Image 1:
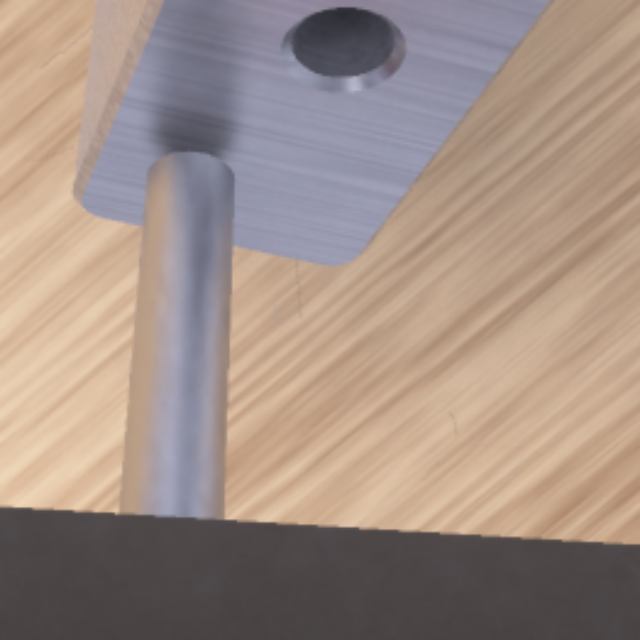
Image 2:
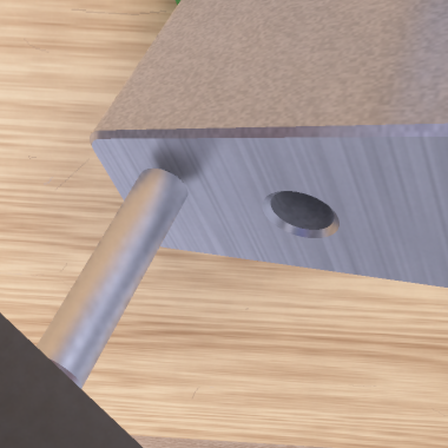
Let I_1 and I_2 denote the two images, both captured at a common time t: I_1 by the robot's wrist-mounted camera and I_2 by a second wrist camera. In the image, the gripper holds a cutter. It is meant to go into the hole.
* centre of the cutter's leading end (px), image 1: (191, 171)
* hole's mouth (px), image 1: (343, 51)
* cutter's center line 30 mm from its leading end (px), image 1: (174, 456)
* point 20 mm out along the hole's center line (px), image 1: (349, 237)
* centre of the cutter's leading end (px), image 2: (165, 182)
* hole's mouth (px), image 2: (299, 215)
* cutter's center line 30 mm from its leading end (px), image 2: (84, 322)
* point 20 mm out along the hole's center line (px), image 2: (254, 317)
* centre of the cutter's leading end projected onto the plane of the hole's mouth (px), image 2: (169, 174)
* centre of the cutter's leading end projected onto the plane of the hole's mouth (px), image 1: (192, 156)

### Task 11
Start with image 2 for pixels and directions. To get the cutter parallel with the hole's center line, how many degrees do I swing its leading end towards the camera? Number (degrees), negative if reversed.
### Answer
0

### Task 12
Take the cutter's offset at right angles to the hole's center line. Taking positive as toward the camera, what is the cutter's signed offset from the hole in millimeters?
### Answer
-4.0 mm

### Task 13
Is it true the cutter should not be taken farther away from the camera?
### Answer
Yes

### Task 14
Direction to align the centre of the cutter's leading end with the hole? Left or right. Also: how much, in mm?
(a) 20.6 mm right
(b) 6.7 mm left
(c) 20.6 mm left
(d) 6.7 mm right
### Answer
a

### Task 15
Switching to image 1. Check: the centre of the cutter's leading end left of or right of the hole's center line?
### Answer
left

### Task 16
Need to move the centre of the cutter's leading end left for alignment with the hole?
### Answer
no
